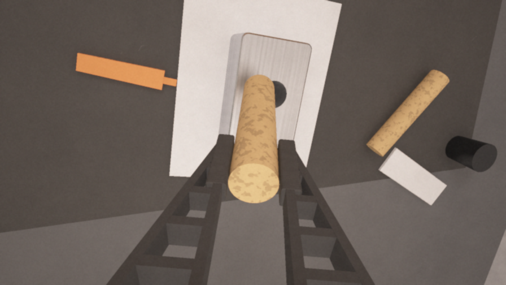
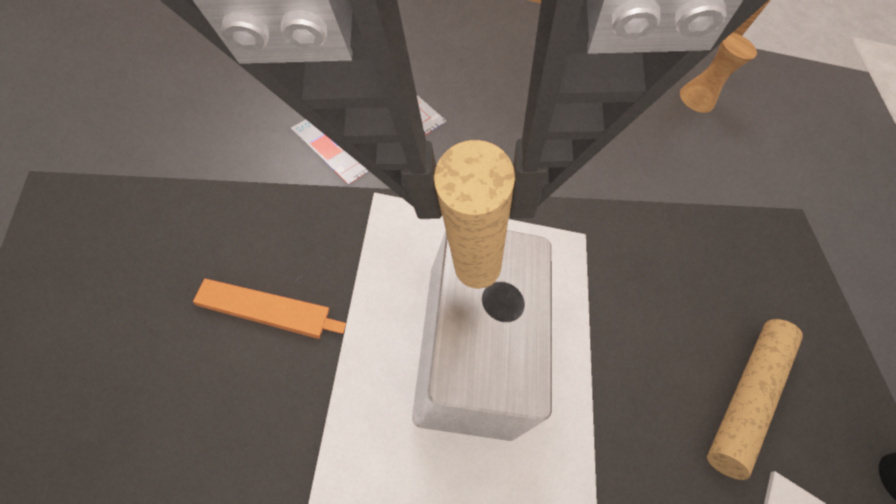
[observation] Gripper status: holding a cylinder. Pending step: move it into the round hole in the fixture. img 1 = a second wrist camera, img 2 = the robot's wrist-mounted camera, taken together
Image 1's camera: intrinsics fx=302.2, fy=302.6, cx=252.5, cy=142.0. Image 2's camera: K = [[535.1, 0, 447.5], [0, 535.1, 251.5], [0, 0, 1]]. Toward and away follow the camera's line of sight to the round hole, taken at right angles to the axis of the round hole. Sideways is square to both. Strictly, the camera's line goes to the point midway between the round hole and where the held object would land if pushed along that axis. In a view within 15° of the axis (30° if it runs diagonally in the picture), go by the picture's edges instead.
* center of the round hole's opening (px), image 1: [273, 94]
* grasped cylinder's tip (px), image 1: [259, 89]
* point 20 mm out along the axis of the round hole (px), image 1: [282, 99]
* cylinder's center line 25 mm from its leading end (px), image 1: [258, 105]
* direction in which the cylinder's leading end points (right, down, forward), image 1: [0.04, -0.54, 0.84]
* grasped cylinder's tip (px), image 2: [477, 265]
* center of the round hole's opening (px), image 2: [503, 301]
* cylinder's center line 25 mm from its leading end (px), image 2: [477, 250]
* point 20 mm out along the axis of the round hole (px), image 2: [516, 282]
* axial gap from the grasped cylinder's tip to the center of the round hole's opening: 19.6 mm
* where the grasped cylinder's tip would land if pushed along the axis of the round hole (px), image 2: [467, 285]
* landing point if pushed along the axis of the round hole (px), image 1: [252, 85]
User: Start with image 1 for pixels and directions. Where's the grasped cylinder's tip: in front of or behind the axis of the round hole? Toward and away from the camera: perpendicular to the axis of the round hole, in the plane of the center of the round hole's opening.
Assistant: in front
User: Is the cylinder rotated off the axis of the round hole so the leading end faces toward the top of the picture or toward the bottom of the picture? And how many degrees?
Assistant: 20 degrees up
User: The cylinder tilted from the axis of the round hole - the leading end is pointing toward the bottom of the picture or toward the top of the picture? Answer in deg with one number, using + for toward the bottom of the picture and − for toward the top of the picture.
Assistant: -20
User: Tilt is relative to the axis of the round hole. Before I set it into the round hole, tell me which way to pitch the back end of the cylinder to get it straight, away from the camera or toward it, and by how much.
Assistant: Away from the camera by 7°
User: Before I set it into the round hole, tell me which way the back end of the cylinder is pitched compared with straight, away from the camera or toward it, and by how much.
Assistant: Toward the camera by 7°
